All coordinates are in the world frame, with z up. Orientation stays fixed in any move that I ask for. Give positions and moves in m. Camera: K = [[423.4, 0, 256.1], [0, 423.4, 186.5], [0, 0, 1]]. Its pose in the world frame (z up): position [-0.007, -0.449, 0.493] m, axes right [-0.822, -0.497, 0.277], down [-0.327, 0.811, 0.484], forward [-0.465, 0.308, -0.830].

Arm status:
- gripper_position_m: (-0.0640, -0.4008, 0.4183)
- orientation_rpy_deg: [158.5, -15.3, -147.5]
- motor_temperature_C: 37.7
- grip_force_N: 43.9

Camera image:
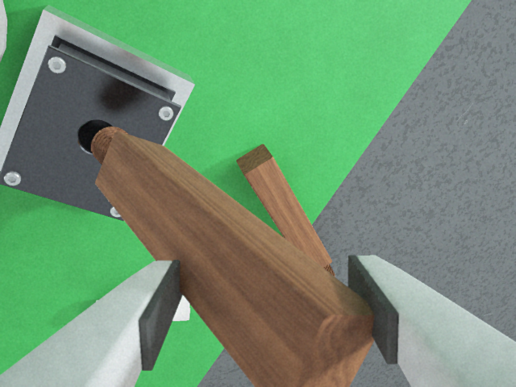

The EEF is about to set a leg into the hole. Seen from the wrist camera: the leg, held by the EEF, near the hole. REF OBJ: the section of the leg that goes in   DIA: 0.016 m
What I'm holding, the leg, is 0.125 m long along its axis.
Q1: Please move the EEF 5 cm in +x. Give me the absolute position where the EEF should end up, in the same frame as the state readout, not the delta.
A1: (-0.0140, -0.4008, 0.4183)
